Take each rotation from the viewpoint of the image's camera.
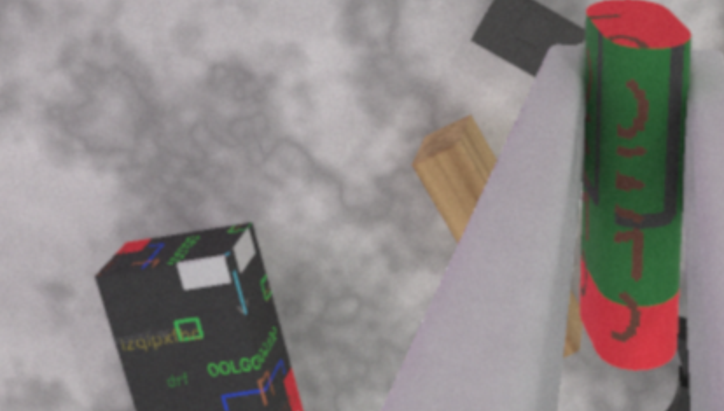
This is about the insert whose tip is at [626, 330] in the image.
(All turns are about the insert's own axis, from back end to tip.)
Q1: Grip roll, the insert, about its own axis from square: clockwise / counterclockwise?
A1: Counterclockwise
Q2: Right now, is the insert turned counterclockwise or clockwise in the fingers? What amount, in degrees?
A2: 18° counterclockwise
